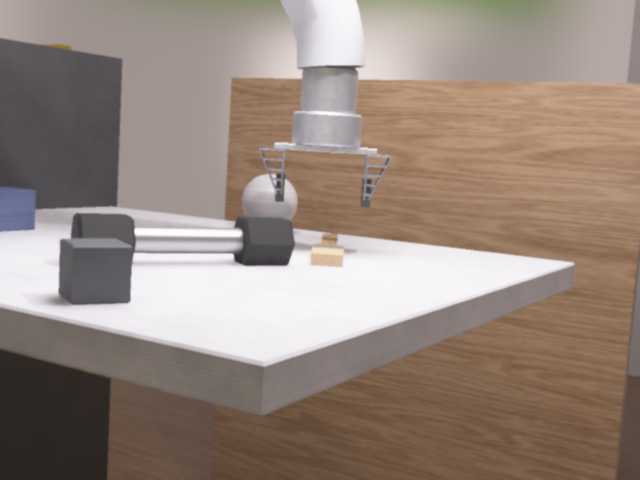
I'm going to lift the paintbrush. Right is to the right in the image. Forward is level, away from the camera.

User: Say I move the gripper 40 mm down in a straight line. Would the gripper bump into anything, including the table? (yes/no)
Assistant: no
